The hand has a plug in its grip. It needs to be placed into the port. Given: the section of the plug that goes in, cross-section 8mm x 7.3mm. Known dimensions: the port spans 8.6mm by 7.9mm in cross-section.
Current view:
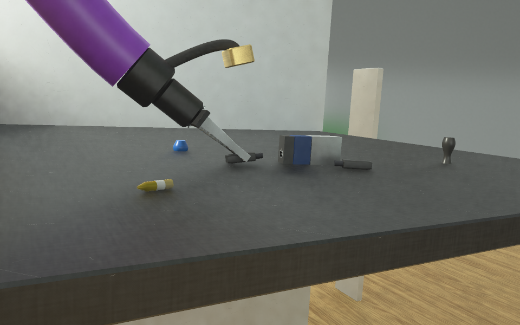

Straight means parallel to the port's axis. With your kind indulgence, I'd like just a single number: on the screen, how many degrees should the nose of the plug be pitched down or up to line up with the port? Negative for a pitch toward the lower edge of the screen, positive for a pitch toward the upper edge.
-6.2°

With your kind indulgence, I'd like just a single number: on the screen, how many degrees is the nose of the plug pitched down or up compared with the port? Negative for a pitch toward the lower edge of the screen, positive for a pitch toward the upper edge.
+6.2°
